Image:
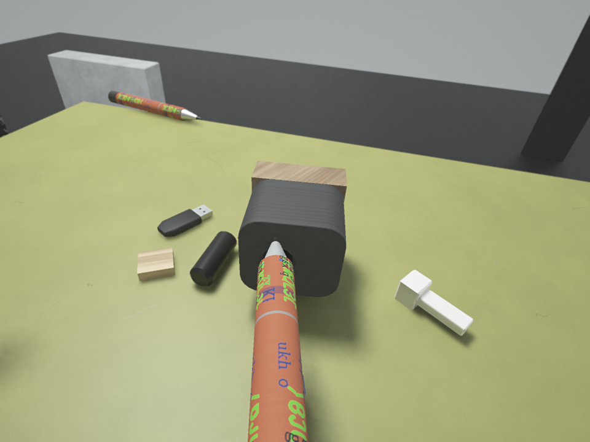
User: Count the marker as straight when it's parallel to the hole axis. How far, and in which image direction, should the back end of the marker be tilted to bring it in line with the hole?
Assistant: 6° to the left
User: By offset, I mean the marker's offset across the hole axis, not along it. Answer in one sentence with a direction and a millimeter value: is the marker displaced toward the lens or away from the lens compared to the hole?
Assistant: It is displaced 20.4 mm toward the lens.
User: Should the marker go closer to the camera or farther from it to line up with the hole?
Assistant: Farther
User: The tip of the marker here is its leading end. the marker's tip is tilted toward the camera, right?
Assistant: no
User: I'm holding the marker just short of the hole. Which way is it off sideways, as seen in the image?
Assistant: Left.
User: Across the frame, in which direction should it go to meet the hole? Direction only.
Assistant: right
